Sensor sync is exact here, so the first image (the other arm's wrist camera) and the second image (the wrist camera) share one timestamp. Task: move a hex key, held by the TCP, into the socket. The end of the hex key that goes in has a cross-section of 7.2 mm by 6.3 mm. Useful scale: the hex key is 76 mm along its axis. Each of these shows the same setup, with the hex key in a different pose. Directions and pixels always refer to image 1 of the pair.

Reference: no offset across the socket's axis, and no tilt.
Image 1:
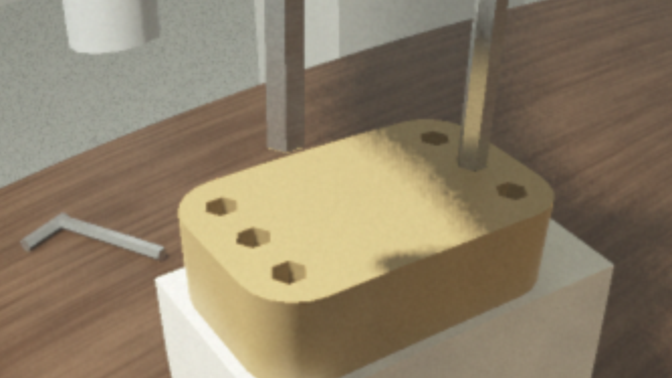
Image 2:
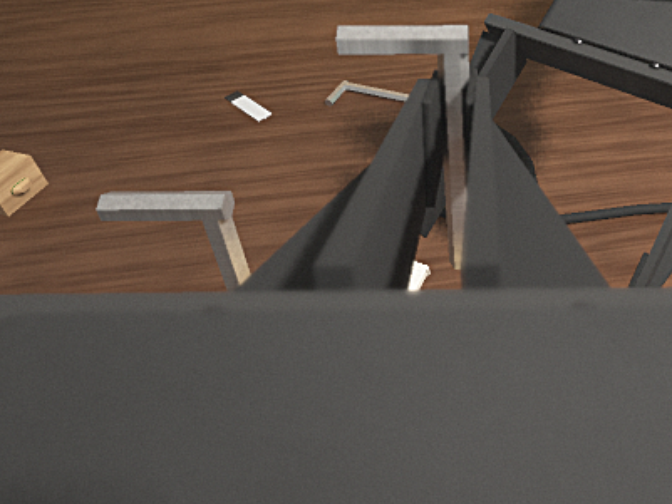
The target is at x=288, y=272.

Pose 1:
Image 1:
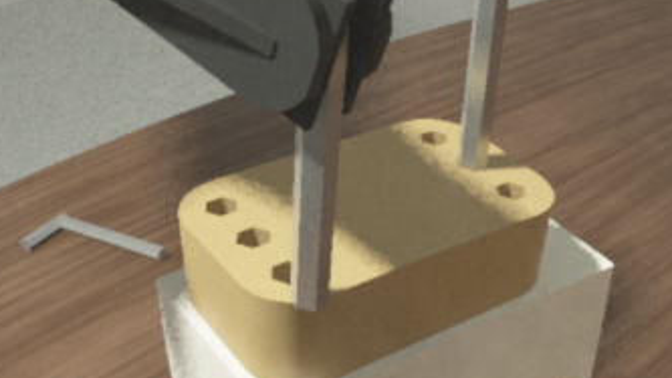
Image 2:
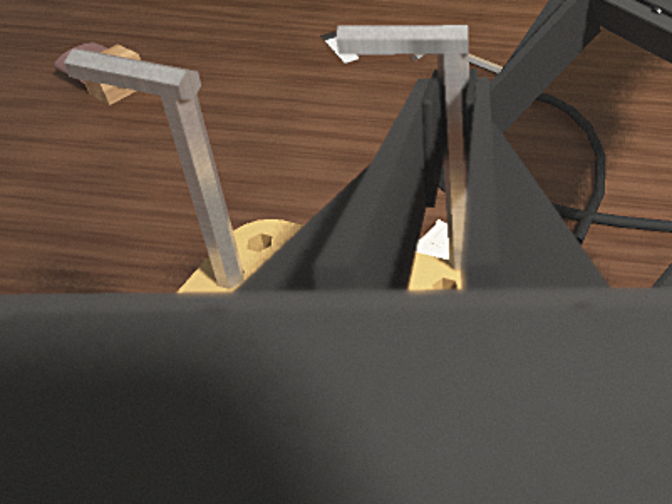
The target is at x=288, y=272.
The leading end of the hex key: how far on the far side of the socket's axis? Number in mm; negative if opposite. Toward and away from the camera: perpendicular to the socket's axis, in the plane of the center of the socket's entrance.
-9
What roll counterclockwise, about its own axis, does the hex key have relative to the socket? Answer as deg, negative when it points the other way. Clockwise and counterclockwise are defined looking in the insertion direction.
15.2
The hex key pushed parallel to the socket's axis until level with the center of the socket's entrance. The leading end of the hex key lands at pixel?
x=309, y=303
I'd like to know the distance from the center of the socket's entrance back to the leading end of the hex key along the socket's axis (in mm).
0 mm

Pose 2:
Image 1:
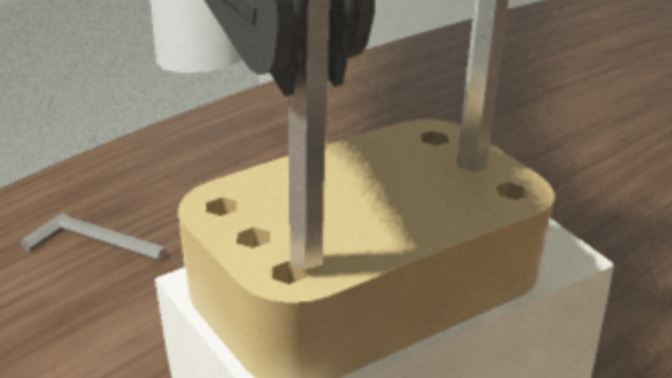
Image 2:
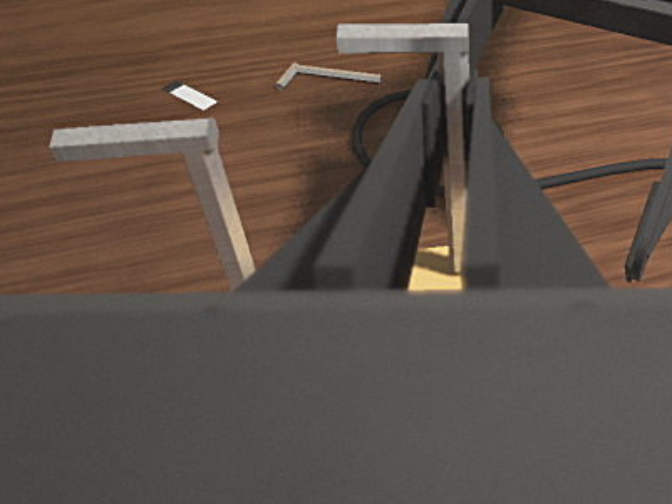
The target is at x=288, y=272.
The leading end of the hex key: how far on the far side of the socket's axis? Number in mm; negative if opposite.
2
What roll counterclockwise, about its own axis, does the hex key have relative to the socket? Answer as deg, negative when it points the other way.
-6.8
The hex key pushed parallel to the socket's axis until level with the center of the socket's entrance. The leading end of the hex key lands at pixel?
x=306, y=267
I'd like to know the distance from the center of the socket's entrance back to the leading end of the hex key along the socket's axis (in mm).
2 mm
